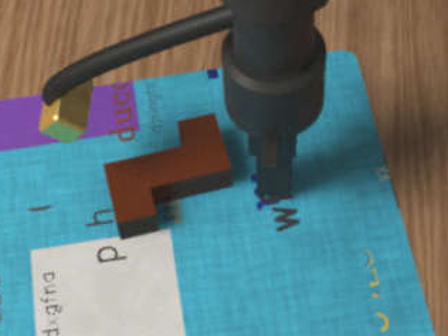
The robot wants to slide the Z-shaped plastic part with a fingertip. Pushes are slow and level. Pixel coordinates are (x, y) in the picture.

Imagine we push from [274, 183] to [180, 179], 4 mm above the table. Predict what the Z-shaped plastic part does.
It slides along with almost no turn.

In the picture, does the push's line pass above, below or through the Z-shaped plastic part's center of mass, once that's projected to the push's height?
Through it

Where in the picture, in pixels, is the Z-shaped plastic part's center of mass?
[168, 175]

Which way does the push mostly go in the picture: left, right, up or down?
left
